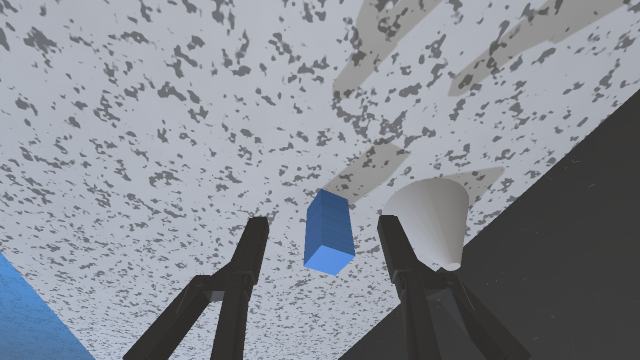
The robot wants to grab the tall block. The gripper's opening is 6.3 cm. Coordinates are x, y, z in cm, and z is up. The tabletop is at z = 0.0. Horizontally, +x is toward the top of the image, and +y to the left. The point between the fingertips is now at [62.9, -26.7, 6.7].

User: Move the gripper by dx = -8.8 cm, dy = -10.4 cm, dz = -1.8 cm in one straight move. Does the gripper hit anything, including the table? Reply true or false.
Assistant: true

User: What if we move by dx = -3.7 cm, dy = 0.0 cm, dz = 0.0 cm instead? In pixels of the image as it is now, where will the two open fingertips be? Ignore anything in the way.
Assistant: [276, 261] and [369, 260]

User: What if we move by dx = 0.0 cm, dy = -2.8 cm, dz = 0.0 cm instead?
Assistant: [316, 223] and [426, 221]

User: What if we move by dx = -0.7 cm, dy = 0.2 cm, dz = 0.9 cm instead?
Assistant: [263, 243] and [375, 242]

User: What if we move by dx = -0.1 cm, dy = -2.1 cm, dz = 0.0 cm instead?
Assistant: [304, 223] and [413, 222]
